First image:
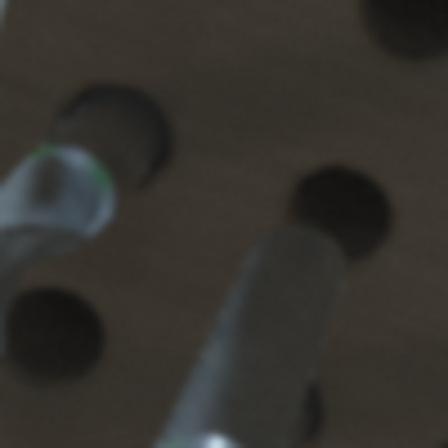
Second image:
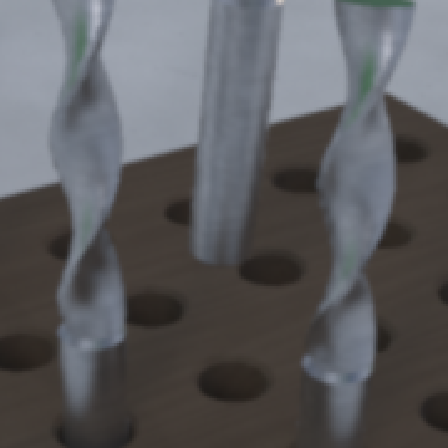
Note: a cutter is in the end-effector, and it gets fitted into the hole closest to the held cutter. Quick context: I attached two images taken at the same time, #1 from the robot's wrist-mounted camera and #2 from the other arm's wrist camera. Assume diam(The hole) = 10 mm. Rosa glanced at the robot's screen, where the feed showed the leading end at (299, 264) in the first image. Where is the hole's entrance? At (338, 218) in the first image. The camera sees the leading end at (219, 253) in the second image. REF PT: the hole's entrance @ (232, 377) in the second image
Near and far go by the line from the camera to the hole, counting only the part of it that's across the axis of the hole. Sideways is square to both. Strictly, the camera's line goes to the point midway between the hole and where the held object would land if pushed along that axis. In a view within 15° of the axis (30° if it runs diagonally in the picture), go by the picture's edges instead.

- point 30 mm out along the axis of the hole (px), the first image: (273, 350)
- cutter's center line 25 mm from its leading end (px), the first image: (235, 414)
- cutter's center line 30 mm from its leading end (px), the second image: (243, 34)
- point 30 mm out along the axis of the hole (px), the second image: (241, 180)
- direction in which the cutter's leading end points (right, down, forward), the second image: [-0.07, 0.75, 0.66]
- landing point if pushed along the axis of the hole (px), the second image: (216, 370)
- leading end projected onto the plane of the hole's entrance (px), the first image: (336, 190)
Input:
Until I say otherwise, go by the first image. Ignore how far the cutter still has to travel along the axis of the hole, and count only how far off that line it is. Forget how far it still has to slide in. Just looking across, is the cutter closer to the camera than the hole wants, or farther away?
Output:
closer
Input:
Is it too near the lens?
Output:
Yes
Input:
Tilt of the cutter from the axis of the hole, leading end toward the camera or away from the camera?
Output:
toward
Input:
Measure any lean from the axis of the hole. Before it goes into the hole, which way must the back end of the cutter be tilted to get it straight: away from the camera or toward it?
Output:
The back end must be tilted 4° toward the camera.
